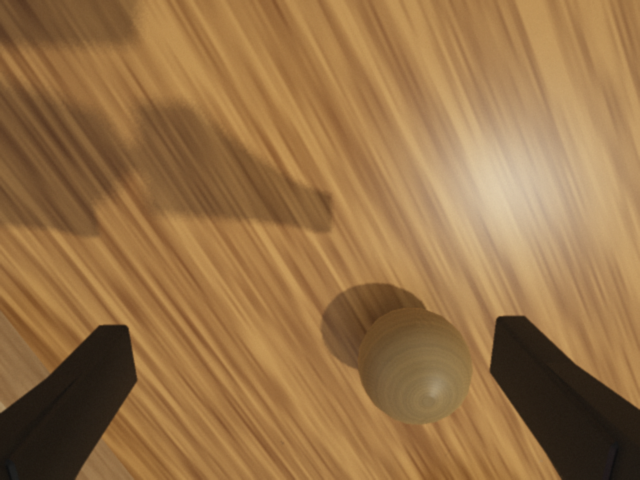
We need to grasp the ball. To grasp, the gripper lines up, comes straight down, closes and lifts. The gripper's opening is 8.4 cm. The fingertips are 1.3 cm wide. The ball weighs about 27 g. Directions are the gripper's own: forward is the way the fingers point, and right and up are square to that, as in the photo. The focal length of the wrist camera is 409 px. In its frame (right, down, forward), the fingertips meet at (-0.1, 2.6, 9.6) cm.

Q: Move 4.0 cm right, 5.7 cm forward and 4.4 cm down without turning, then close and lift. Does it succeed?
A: Yes.
